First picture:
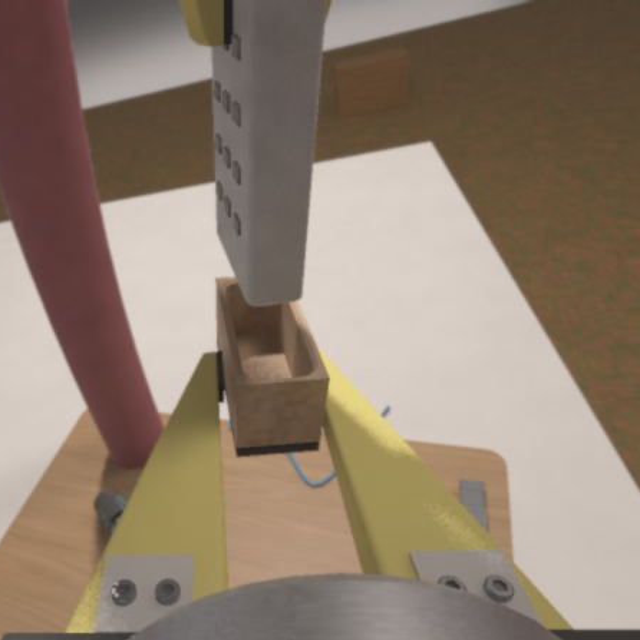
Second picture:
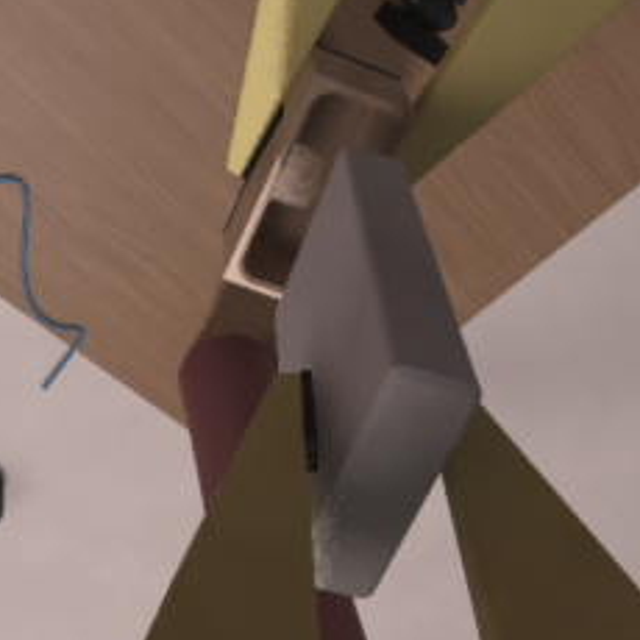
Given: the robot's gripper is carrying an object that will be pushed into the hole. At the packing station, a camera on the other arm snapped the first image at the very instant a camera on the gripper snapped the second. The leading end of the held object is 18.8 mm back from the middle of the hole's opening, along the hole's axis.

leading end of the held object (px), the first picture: (254, 264)
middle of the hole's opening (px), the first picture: (265, 321)
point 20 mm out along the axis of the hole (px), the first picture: (268, 259)
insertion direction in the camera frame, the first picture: [0.06, 0.78, 0.62]
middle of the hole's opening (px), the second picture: (314, 199)
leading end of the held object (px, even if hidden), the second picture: (336, 241)
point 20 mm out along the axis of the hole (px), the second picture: (321, 238)
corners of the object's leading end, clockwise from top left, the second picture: (345, 148), (398, 163), (327, 326), (279, 313)
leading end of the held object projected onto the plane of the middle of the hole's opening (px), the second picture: (329, 205)
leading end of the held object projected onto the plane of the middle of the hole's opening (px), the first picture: (252, 322)
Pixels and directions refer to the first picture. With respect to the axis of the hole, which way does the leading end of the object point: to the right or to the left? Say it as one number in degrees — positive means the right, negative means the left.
+1
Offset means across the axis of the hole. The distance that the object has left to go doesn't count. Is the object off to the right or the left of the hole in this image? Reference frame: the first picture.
The left
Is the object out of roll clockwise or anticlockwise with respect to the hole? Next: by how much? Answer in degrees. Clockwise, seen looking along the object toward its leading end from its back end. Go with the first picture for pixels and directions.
anticlockwise, 4°
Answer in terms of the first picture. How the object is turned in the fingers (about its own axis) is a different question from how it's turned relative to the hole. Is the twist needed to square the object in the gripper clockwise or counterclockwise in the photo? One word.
counterclockwise
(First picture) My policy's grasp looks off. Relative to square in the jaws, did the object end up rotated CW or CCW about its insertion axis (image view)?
CW
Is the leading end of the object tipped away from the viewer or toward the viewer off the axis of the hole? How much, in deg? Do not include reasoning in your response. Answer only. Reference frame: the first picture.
toward, 1°
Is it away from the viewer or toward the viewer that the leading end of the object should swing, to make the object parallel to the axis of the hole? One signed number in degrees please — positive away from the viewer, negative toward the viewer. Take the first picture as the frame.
+1
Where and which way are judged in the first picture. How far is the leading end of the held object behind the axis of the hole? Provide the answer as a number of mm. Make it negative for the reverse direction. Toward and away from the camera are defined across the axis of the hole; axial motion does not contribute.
-0.5
